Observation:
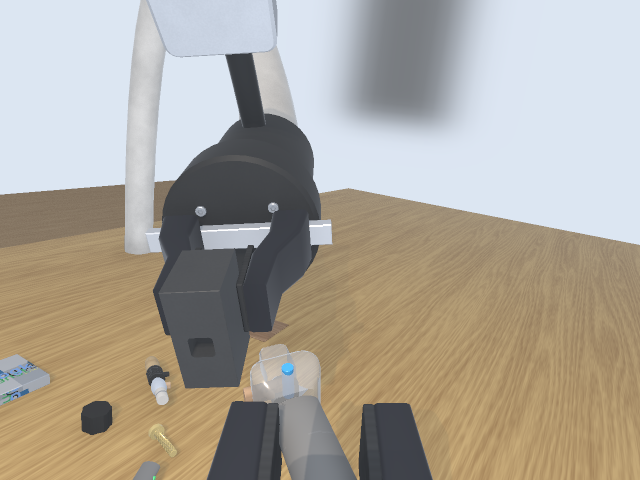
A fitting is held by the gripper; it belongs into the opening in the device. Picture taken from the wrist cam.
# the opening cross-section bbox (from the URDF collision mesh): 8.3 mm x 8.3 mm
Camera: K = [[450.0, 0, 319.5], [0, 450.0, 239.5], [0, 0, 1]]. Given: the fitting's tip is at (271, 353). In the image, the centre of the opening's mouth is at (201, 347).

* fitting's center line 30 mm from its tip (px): (307, 438)
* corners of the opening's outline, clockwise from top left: (186, 338), (212, 337), (216, 356), (191, 357)
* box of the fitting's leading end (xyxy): [260, 343, 282, 364]
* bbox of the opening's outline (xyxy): [186, 337, 216, 357]
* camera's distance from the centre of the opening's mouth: 15.7 cm
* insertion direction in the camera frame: [0.01, -0.48, 0.88]
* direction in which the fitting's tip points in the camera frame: [-0.36, -0.44, 0.83]
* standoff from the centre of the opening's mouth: 16.4 mm
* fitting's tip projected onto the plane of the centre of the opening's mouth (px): (277, 317)
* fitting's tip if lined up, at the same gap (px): (188, 385)
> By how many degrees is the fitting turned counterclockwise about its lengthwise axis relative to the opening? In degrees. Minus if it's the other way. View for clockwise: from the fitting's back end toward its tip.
-4
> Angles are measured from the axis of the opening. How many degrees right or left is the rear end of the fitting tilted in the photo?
20° right.
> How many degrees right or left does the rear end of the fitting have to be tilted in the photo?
20° left.
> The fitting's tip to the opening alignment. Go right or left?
left
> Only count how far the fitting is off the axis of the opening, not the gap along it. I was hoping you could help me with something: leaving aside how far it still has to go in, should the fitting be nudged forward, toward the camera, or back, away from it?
back
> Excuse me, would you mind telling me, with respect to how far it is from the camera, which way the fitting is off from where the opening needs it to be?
Too near the camera
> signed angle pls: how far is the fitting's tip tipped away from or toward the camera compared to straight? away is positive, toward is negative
+7°
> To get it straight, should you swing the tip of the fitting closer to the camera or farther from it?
closer
